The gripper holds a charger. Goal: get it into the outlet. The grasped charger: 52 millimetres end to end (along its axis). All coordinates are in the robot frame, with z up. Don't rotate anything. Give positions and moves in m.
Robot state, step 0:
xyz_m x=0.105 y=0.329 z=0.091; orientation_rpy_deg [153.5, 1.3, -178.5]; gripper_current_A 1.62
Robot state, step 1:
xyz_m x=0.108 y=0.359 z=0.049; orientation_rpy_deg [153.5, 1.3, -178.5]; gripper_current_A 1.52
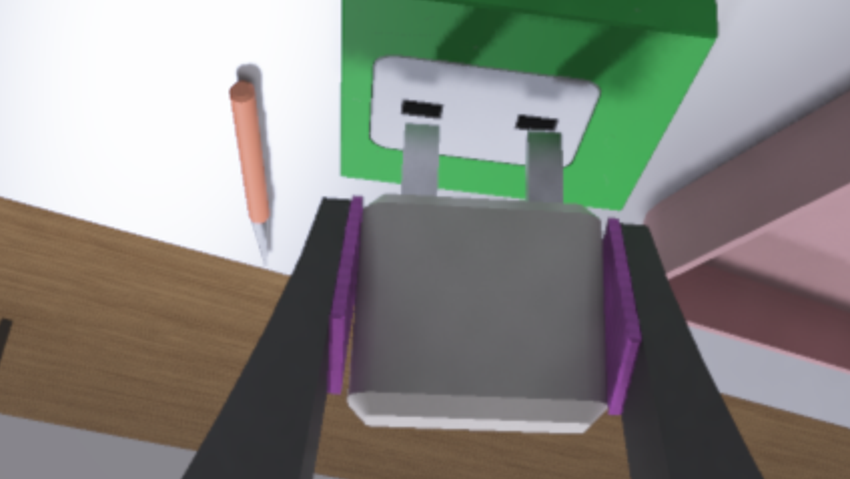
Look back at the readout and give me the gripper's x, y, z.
x=0.108 y=0.359 z=0.049

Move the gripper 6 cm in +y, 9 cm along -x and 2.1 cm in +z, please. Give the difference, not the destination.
x=-0.090 y=0.060 z=0.021
